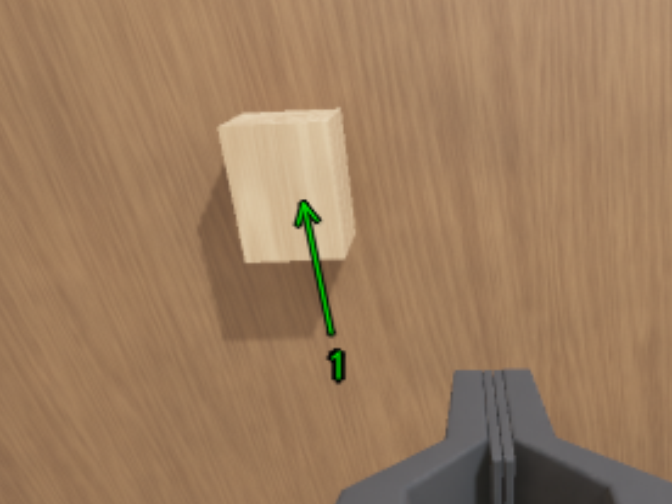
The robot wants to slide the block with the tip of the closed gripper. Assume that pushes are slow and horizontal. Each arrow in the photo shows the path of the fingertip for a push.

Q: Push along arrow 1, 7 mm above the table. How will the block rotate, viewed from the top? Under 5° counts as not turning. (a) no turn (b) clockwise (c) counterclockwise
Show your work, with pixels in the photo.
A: The push goes from (331, 333) to (303, 203).
In the photo, it goes mostly up.
The center of mass is at (293, 185). Projected to the push's height, it's at (297, 180).
The push's line passes through the center of mass.
Pushing up, through the center of mass, slides it with almost no turn.
Answer: a
